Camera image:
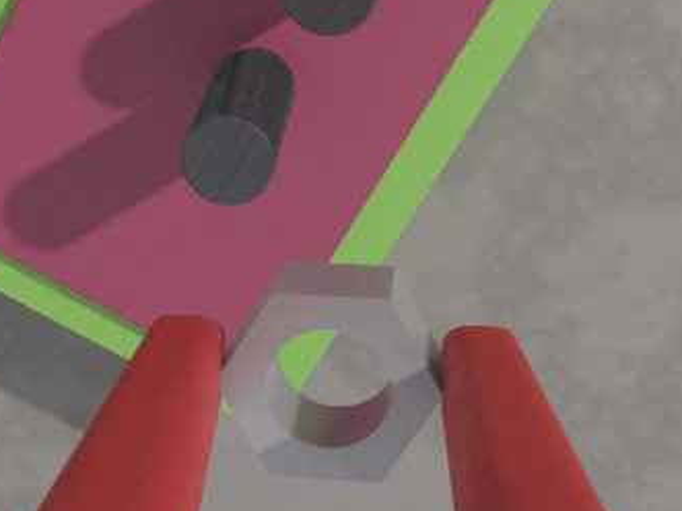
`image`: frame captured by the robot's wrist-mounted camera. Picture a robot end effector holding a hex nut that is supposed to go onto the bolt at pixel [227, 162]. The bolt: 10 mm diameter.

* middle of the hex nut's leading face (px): (337, 351)
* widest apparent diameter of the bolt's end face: 95 px
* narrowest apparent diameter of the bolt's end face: 88 px
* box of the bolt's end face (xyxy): [181, 117, 274, 206]
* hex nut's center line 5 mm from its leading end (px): (332, 373)
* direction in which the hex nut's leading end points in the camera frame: [0.07, -0.33, 0.94]
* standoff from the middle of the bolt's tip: 30 mm
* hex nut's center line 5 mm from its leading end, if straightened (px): (334, 376)
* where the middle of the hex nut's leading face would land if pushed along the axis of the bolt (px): (351, 227)
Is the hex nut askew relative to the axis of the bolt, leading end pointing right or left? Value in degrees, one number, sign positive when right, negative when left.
3
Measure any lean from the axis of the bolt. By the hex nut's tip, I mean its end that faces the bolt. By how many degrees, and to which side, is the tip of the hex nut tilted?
3° to the right
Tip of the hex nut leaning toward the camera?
No
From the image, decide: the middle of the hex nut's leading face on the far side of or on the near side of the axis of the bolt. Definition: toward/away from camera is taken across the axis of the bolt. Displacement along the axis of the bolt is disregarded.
far side
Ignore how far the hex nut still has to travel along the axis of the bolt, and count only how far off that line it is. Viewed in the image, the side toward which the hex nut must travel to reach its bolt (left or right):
Left
